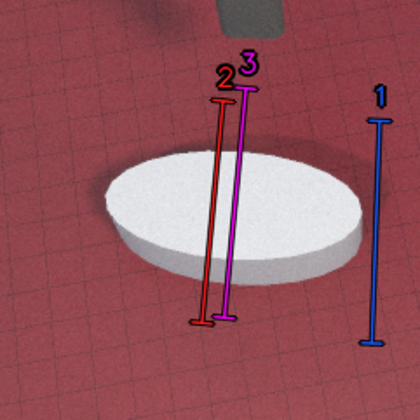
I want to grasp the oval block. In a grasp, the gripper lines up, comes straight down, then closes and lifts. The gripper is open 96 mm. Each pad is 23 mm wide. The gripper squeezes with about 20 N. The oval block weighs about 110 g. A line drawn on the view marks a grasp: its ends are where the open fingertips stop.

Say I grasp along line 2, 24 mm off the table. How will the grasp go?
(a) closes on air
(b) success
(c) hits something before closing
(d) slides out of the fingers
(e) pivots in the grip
b
